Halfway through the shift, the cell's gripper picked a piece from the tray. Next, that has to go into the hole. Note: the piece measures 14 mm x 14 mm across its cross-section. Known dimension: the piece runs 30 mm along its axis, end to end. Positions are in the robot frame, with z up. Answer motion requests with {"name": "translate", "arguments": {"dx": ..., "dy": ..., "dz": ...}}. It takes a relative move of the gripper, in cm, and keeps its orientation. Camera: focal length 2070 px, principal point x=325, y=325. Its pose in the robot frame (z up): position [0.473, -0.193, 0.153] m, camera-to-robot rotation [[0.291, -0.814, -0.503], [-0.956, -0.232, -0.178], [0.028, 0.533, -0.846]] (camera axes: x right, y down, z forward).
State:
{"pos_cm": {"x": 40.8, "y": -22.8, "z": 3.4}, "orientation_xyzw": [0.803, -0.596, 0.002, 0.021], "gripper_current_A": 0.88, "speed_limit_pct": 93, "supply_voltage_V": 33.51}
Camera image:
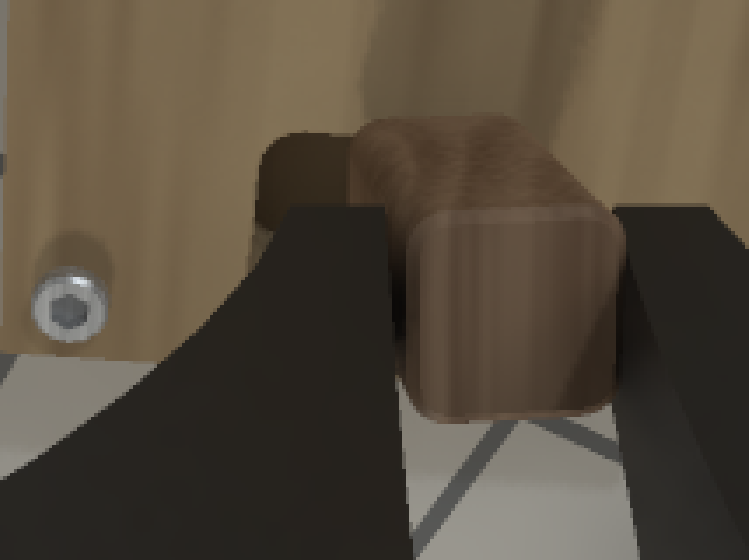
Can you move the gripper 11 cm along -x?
{"name": "translate", "arguments": {"dx": -11.0, "dy": 0.0, "dz": 0.0}}

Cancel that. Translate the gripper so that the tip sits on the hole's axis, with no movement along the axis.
{"name": "translate", "arguments": {"dx": -0.5, "dy": 0.5, "dz": 0.0}}
